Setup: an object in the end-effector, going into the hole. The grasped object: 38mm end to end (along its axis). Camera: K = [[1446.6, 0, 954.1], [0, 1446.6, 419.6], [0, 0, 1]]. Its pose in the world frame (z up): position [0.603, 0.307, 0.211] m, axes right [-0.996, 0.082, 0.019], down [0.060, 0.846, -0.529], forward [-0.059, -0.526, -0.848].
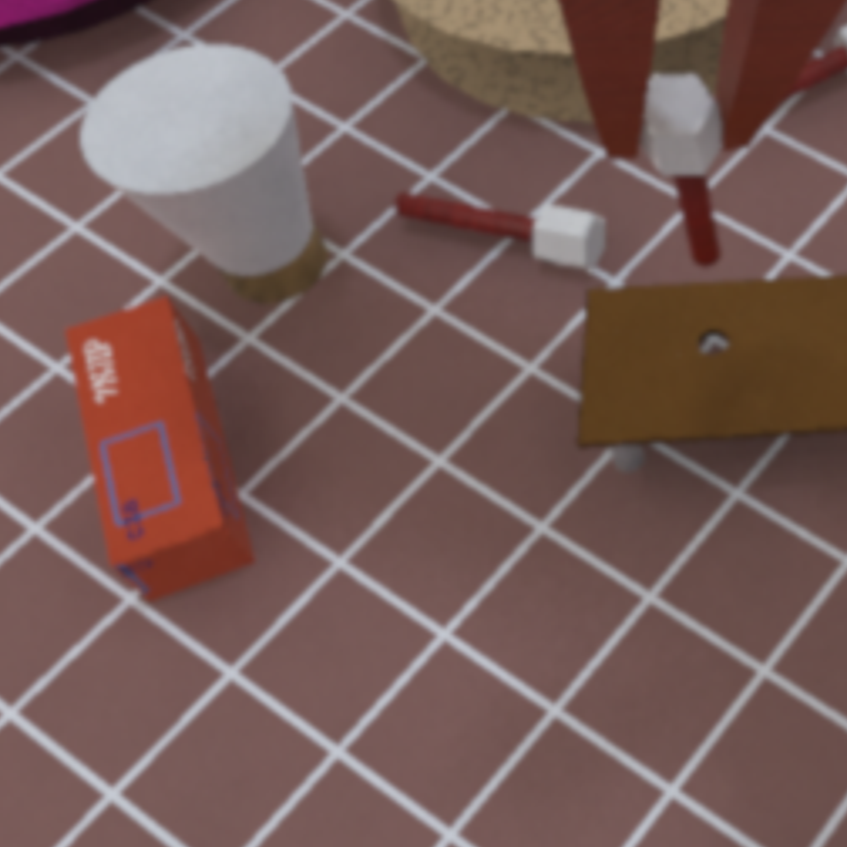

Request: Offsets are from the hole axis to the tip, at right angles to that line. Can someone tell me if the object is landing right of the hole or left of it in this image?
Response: It's landing right of it.
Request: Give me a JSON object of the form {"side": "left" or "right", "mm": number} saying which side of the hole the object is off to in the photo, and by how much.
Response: {"side": "right", "mm": 1.8}
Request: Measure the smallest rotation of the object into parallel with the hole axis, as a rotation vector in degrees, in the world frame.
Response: [8, 1, 0]
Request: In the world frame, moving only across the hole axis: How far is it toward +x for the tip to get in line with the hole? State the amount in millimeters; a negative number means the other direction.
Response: 1.5
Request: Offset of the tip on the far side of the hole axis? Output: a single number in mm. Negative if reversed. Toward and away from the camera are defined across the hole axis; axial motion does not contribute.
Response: 1.4
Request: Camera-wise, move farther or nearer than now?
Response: Nearer
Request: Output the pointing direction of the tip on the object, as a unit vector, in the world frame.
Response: [0.02, -0.13, -0.99]
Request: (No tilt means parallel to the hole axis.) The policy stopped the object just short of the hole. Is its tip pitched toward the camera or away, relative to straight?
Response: Its tip is pitched away from the camera.
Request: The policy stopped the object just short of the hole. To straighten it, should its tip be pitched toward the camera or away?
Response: Its tip should be pitched toward the camera.
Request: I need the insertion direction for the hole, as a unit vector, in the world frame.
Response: [0.00, 0.00, -1.00]
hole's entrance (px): [713, 341]
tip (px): [706, 253]
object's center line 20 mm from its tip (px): [690, 179]
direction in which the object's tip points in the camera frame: [-0.05, 0.41, 0.91]
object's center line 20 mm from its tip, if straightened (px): [688, 164]
